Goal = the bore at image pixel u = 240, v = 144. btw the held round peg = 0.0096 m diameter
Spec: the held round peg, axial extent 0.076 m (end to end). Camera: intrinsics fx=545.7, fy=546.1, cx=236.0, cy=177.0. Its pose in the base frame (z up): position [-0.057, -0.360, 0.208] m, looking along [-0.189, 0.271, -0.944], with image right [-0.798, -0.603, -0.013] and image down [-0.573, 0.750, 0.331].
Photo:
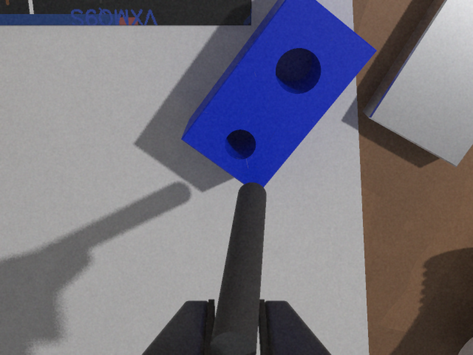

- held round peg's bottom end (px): (252, 195)
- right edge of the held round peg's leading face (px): (266, 195)
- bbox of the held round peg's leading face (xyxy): [237, 182, 266, 208]
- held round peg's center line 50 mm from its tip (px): (241, 279)
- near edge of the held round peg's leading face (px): (252, 182)
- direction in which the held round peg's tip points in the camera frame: [0.08, -0.38, 0.92]
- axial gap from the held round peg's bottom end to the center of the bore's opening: 9 mm
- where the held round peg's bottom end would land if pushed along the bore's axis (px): (251, 186)
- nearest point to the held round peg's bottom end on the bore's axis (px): (240, 152)

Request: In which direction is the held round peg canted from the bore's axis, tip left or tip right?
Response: right

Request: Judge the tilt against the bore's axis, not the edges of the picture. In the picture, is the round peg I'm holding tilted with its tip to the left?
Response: No

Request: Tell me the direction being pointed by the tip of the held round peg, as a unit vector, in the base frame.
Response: [-0.02, -0.09, -1.00]

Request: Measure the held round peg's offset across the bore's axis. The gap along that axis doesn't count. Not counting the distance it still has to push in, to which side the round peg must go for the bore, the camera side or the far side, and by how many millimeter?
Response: To the camera side, 15 mm.

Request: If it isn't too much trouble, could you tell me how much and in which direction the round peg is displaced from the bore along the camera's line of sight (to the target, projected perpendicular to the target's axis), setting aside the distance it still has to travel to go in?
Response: 15 mm away from the camera

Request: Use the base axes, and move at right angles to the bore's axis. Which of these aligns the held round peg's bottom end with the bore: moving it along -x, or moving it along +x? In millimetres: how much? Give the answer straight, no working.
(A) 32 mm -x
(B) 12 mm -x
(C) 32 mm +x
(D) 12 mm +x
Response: D

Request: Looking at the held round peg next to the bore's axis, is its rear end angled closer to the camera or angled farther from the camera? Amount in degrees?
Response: farther, 3.3°

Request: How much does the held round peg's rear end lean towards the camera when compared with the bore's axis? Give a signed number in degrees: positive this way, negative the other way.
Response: -3.3
